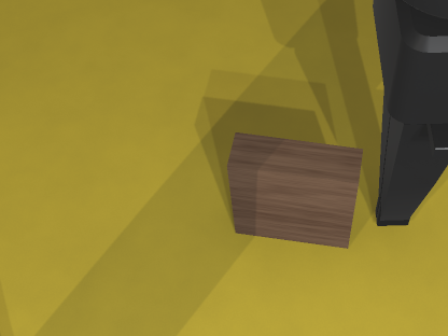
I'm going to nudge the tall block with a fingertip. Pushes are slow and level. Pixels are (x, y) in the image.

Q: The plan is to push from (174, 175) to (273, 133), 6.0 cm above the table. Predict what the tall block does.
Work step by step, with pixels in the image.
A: In the image, it goes mostly right.
The center of mass is at (295, 193). Projected to the push's height, it's at (295, 165).
The push's line passes above the center of mass.
Pushing right, above the center of mass, turns it clockwise.
Answer: It slides, and turns clockwise by about 25° (seen from above).
